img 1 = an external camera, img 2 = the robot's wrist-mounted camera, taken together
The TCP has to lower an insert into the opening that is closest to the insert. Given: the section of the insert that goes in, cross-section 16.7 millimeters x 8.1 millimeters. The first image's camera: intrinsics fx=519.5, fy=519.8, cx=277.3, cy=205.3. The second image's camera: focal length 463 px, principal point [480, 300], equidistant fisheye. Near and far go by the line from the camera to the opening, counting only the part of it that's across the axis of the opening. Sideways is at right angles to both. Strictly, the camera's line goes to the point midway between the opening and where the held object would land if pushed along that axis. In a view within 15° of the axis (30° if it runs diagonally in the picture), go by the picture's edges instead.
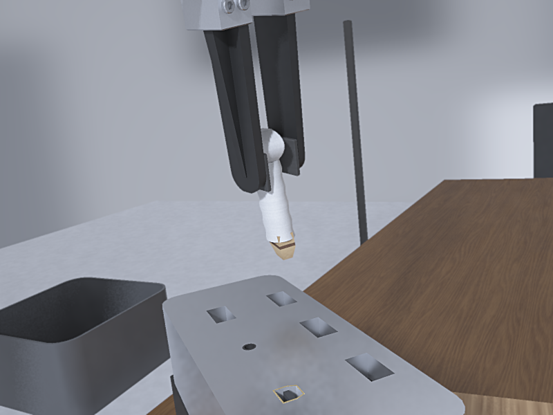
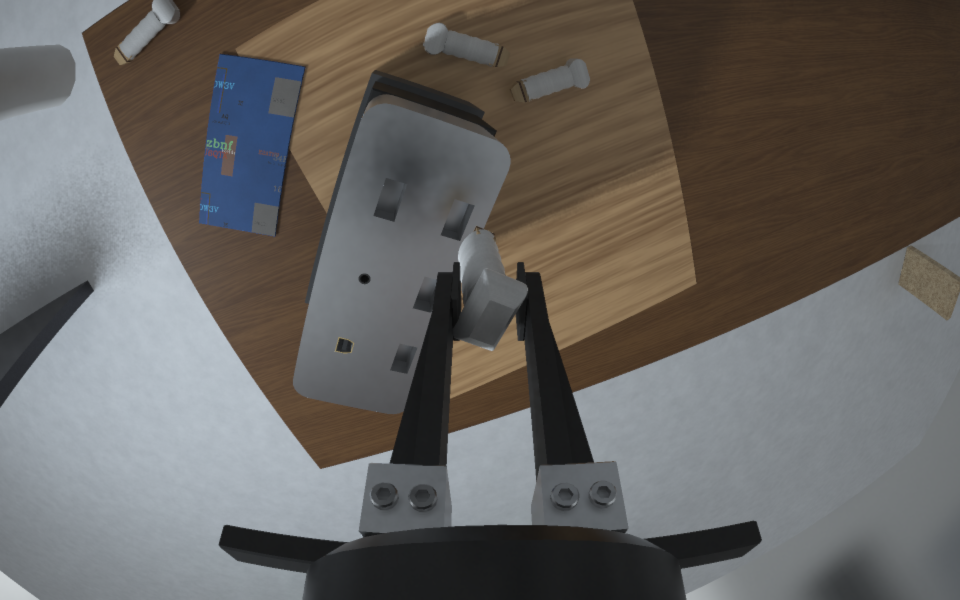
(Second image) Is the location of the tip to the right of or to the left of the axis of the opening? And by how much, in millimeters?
right, 4 mm
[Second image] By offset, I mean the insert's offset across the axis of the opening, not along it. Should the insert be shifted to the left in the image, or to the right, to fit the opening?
It should be shifted to the left.
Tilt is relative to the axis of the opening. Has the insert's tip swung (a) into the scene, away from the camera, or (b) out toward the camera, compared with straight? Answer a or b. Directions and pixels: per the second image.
a
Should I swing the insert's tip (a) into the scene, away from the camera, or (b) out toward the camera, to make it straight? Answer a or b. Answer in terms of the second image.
b
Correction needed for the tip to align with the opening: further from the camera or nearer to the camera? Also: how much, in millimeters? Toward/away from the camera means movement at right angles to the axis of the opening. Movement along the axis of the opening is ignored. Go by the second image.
nearer, 3 mm
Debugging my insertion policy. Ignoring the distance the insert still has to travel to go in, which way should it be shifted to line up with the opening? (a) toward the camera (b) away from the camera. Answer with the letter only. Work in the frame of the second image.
a
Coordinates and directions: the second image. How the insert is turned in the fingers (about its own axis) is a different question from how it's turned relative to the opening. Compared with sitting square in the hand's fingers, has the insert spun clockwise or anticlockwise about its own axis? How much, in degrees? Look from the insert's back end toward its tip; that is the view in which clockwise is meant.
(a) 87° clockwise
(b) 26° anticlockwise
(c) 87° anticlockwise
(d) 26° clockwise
d
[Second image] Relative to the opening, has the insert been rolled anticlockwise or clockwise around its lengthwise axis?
clockwise
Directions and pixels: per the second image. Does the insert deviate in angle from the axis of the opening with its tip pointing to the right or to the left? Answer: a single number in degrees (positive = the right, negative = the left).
5
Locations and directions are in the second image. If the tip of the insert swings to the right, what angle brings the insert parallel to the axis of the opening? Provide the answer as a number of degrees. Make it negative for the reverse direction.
-5
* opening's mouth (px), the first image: [281, 298]
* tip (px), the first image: [284, 256]
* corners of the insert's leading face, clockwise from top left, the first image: [276, 254], [285, 252], [292, 257], [283, 260]
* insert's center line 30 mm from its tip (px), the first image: [273, 199]
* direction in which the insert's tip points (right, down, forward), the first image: [0.19, 0.95, 0.24]
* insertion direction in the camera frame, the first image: [0.11, 0.97, 0.20]
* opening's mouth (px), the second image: [457, 220]
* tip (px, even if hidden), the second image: [475, 241]
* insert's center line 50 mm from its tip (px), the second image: [486, 299]
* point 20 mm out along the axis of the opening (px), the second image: [464, 237]
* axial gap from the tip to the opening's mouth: 22 mm
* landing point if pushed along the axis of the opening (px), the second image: [466, 222]
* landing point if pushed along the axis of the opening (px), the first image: [289, 296]
